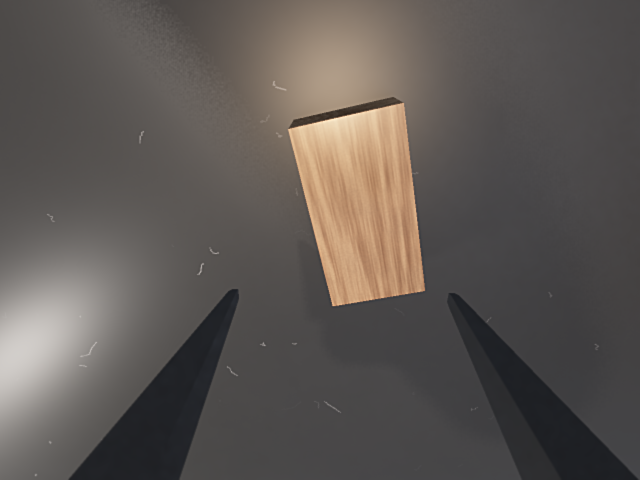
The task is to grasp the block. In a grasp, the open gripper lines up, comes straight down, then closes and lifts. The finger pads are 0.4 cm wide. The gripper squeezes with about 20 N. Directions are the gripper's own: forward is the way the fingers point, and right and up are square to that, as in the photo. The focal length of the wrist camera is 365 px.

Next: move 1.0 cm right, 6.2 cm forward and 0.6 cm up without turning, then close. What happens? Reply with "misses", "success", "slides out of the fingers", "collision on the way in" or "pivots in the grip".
success

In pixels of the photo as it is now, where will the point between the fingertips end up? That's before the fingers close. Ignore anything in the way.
(361, 205)

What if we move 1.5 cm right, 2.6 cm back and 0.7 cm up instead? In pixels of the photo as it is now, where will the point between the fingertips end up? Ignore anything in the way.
(410, 335)

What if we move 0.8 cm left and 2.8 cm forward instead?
(319, 252)

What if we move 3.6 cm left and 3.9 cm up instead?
(212, 170)

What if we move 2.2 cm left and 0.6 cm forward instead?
(273, 284)
